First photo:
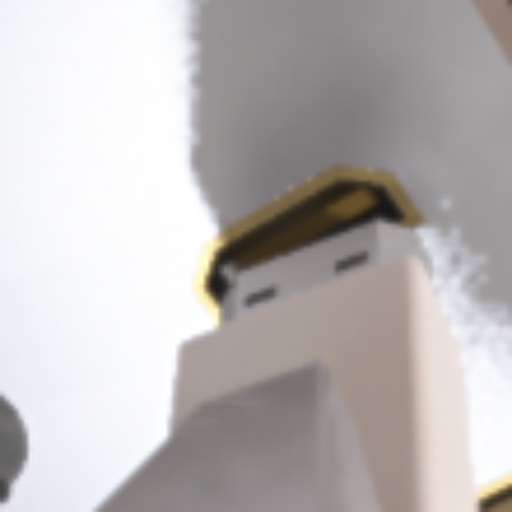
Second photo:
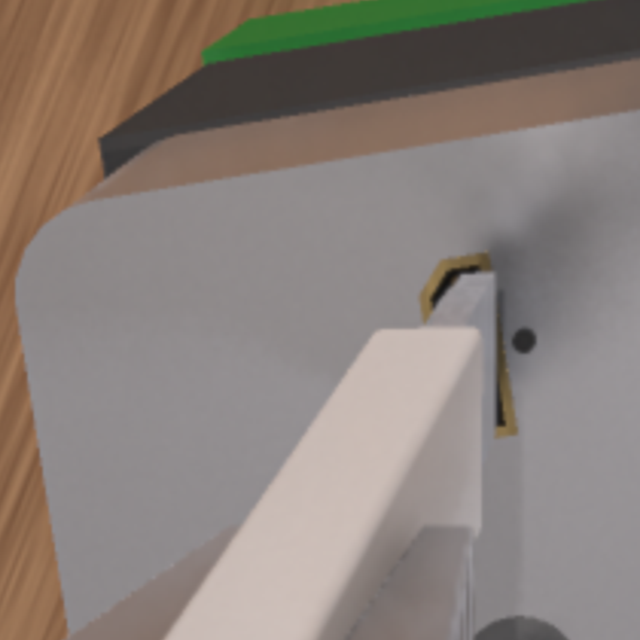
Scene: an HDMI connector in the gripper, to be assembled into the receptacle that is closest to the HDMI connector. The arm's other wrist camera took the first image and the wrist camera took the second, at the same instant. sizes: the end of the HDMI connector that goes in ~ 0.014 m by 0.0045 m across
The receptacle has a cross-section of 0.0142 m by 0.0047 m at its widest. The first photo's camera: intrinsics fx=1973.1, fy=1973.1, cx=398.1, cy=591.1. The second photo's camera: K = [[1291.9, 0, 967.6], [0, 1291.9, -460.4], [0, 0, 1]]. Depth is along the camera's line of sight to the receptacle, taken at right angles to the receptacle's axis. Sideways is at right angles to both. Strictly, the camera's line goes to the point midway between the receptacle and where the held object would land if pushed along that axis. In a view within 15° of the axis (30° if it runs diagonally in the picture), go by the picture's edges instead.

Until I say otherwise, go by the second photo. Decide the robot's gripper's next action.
Roll the HDMI connector 9 degrees counterclockwise, as seen from its tail end. Shift the HDMI connector 2 mm to the far side. Then push it straight in.
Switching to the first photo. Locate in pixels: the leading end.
(321, 273)
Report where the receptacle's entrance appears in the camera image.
(295, 242)
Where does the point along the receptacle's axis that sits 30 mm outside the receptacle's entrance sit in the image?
(275, 504)
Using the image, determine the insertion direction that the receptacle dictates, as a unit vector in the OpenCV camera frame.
[-0.01, -0.61, 0.79]
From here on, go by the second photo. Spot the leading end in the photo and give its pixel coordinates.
(468, 355)
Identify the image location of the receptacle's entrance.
(466, 349)
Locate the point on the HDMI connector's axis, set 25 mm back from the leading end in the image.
(337, 593)
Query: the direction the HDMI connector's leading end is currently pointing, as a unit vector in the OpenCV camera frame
[-0.05, 0.01, 1.00]
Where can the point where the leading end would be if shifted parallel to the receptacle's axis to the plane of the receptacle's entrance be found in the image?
(481, 333)
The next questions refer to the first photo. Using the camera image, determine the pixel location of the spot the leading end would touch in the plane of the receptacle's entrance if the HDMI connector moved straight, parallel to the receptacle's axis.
(322, 252)
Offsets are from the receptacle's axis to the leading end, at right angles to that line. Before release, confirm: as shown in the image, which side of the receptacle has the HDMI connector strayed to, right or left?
Right
